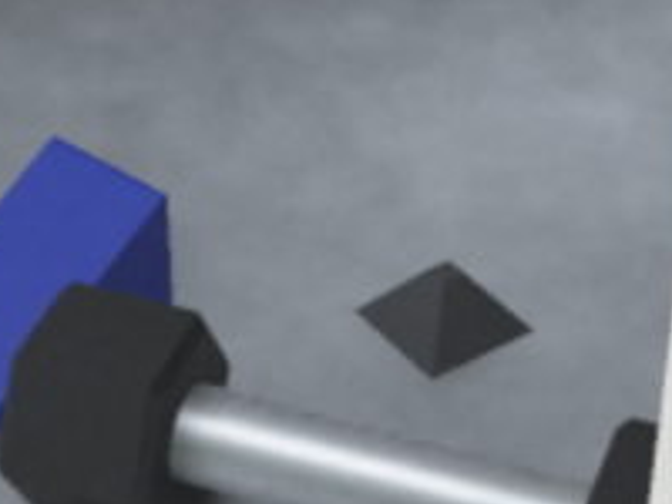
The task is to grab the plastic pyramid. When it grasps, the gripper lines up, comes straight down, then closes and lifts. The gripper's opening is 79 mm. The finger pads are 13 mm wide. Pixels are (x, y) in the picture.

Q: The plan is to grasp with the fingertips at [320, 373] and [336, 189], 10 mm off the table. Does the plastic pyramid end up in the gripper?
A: No
